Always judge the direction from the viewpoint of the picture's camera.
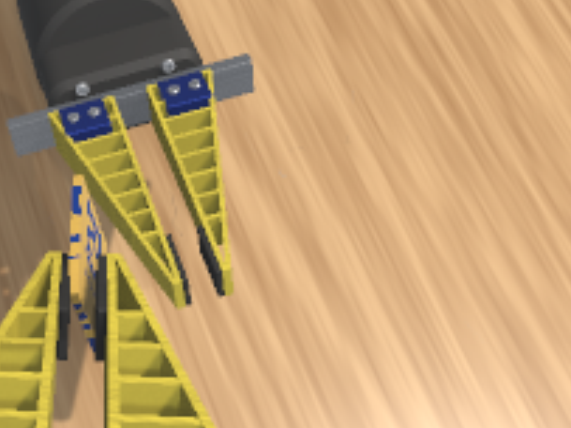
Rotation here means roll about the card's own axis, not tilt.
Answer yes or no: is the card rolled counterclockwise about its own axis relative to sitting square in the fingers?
Yes

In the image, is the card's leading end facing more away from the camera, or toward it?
Away

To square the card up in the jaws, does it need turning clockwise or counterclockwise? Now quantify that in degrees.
15° clockwise
